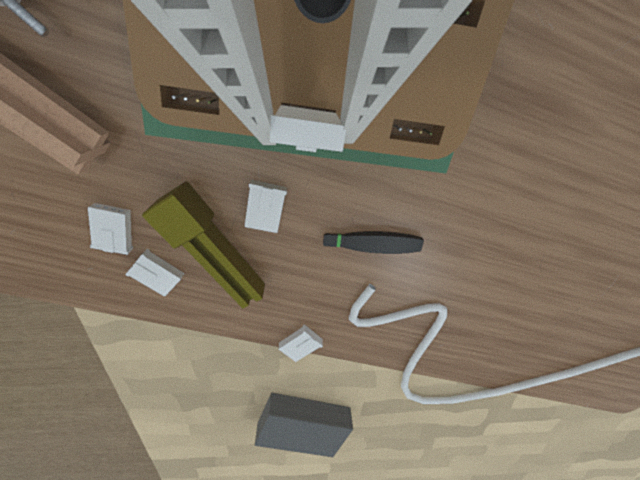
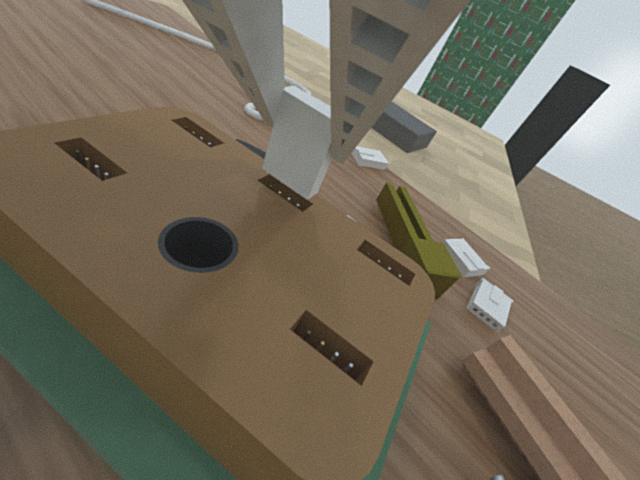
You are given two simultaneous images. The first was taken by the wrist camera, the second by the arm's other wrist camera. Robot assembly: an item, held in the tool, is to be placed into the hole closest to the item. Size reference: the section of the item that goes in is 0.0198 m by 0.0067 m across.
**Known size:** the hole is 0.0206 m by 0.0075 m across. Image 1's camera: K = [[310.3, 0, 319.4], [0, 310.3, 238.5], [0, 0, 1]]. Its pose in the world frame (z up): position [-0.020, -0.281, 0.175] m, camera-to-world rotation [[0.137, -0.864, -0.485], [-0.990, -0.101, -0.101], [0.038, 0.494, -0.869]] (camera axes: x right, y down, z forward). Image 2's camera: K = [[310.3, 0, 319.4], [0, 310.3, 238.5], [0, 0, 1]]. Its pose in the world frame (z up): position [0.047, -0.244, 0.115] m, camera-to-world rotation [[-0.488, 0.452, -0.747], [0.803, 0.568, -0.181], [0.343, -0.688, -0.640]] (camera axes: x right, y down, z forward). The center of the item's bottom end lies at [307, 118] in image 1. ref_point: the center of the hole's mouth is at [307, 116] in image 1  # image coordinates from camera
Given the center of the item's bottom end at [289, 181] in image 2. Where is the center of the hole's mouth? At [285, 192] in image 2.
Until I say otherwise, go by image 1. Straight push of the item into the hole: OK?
Yes. It's lined up and straight, so push it straight in.
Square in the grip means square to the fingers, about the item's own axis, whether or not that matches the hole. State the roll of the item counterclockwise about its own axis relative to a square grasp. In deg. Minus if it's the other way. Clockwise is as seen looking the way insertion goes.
-8
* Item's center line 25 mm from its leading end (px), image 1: [307, 132]
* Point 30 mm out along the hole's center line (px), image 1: [308, 132]
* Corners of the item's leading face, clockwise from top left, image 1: [280, 105], [335, 113], [332, 132], [279, 124]
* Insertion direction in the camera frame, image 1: [-0.04, -0.49, 0.87]
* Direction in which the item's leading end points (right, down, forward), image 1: [-0.04, -0.49, 0.87]
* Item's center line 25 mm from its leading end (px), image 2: [313, 113]
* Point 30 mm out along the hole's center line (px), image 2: [312, 113]
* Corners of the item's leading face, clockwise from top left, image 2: [261, 169], [273, 164], [317, 193], [307, 200]
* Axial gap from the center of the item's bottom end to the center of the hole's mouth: 4.9 mm
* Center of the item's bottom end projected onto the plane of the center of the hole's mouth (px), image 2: [285, 192]
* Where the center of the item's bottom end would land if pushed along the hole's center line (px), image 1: [307, 116]
